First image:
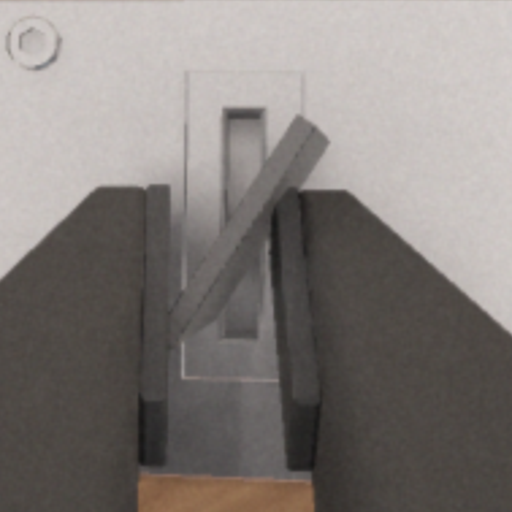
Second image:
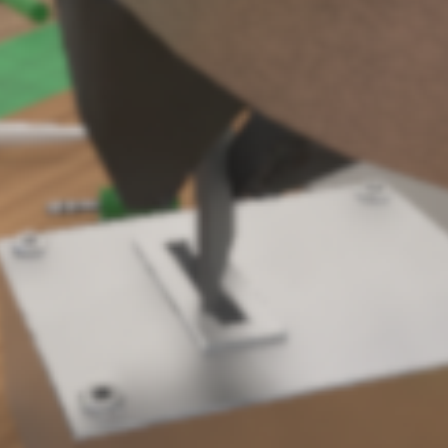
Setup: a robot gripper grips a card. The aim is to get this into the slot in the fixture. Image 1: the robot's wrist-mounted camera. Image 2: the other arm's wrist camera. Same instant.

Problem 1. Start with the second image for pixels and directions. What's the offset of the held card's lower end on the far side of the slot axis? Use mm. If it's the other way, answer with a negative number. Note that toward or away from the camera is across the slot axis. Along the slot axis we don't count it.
1

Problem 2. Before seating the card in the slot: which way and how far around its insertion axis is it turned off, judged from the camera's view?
clockwise 31.9°

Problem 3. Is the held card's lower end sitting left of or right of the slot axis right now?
Right

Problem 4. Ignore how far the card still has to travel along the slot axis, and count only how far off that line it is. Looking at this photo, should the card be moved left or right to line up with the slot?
It should be moved left.

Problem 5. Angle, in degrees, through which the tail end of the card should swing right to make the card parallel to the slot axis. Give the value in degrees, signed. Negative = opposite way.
4.7

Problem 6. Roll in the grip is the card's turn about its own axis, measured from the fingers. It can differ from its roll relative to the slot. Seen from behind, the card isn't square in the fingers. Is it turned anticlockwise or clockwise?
clockwise

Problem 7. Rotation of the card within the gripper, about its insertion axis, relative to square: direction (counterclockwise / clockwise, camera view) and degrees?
clockwise, 31.9°

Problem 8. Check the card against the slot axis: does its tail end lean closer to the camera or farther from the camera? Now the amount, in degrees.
Closer, 2.2°

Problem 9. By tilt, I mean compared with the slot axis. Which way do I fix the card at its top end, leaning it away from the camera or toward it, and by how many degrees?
Away from the camera, 2.2°
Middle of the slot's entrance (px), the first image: [242, 225]
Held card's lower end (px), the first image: [265, 226]
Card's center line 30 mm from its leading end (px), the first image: [236, 231]
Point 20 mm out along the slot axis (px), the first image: [240, 228]
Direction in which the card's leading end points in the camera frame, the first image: [0.22, 0.03, 0.98]
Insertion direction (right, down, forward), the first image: [0.13, 0.03, 0.99]
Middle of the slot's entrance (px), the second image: [204, 279]
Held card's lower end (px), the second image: [218, 273]
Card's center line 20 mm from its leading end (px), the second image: [215, 164]
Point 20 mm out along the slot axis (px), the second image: [210, 169]
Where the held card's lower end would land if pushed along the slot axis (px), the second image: [218, 277]
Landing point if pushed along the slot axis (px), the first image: [265, 226]
